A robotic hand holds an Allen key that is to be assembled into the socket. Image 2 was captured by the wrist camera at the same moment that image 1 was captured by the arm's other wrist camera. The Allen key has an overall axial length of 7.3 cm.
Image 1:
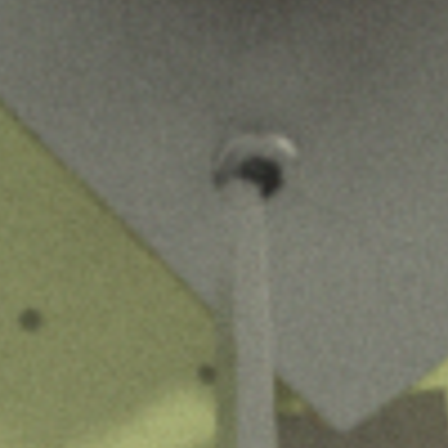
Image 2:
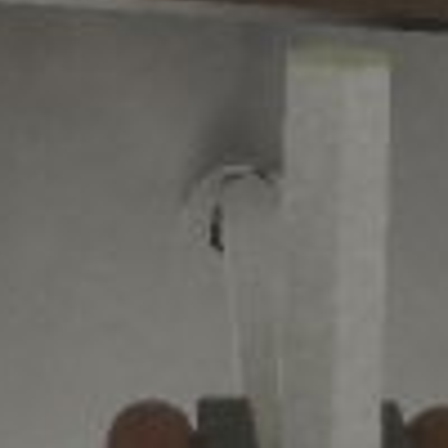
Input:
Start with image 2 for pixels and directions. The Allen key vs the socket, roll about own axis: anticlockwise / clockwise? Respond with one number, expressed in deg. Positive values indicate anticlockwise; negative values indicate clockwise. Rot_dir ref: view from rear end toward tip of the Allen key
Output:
3
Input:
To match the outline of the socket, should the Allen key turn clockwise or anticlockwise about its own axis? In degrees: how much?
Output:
clockwise, 3 deg
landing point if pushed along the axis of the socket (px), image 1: (240,190)
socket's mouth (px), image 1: (259,177)
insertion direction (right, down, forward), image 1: [0.02, -0.50, 0.86]
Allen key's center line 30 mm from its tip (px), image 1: (243,374)
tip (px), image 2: (249,204)
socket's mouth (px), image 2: (243,229)
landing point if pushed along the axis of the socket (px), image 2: (248,197)
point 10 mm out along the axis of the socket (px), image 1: (258,225)
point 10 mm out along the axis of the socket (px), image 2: (253,274)
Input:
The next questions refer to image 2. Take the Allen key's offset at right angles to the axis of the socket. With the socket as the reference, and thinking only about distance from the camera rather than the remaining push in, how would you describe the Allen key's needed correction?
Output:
Further from the camera
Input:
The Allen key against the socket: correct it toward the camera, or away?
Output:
away
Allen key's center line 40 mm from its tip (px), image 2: (279,424)
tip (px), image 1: (240,198)
